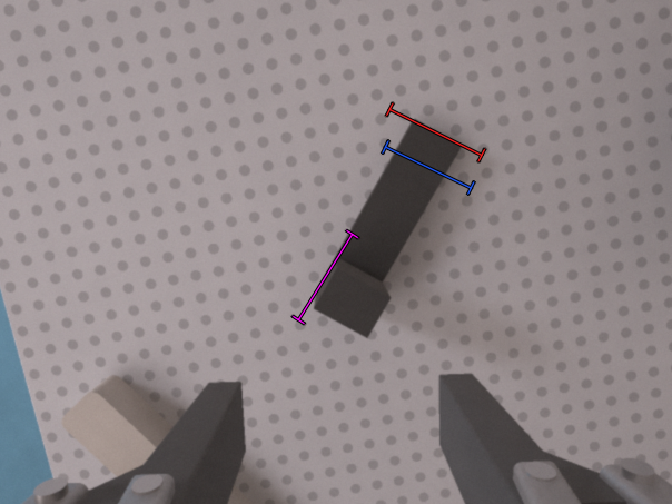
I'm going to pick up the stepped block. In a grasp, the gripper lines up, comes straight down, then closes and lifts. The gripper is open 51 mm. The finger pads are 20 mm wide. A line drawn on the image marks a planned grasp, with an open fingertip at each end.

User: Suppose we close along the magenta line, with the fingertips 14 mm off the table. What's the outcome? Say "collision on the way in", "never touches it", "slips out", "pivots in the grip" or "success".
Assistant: success
